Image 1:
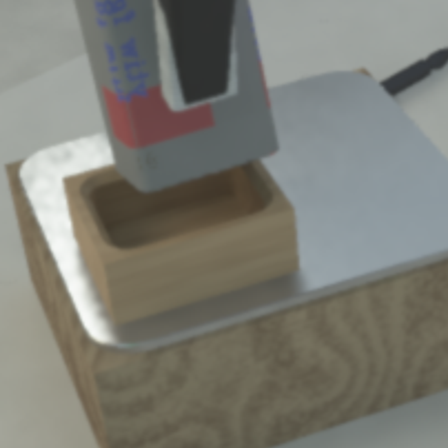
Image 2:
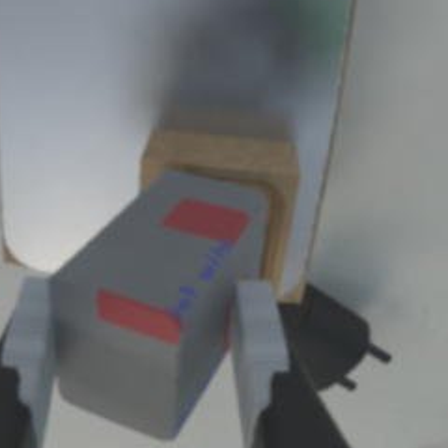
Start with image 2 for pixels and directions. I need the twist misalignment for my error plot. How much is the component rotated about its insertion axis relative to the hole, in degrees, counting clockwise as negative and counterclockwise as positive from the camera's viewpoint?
2°

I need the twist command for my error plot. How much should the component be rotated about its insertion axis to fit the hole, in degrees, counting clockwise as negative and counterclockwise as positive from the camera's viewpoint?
-2°

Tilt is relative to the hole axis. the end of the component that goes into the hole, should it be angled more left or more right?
left

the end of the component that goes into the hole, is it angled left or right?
right

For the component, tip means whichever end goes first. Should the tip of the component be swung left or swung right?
It should be swung left.

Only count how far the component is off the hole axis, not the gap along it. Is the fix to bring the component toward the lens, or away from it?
Away from the lens, 6 mm.

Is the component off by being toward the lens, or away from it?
Toward the lens, 6 mm.
